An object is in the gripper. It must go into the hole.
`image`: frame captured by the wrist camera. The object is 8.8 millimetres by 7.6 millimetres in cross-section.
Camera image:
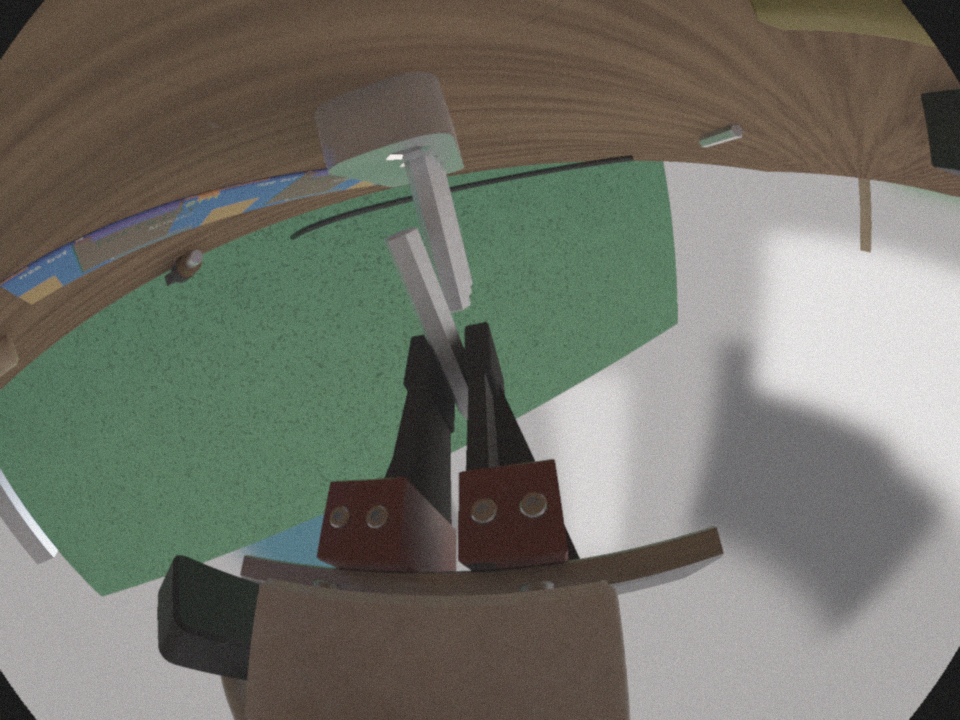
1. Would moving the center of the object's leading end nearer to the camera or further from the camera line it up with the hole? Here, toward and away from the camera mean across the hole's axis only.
further
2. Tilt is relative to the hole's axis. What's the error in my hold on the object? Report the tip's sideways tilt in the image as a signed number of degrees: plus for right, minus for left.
-6°
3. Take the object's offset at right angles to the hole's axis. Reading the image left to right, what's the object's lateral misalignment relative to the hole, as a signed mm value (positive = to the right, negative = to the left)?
-7 mm
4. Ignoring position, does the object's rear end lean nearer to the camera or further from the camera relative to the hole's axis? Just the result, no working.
further
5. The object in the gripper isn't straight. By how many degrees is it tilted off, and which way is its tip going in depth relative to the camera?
6°, tip toward the camera
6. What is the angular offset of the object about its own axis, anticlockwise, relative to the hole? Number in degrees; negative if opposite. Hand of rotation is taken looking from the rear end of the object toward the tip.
3
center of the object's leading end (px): (399, 232)
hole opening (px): (409, 152)
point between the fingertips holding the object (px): (459, 359)
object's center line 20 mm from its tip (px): (429, 305)
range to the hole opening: 9.0 cm
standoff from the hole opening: 19 mm
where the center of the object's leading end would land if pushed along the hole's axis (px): (380, 158)
